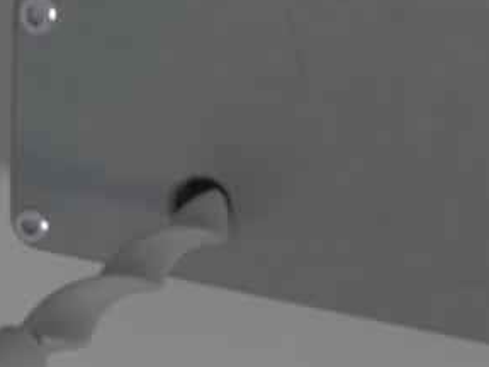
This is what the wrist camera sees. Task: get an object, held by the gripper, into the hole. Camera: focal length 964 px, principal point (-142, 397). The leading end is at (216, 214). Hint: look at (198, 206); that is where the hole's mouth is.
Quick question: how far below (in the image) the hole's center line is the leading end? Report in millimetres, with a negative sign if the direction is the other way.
0.3

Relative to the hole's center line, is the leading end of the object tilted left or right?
Right

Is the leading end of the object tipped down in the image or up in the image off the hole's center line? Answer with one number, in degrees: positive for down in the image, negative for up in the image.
2
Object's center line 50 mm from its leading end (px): (32, 346)
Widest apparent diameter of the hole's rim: 54 px
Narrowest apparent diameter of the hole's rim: 50 px
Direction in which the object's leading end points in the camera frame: [0.66, -0.42, 0.62]

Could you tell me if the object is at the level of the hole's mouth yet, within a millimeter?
Yes
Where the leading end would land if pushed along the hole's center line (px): (217, 213)
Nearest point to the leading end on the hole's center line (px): (197, 207)
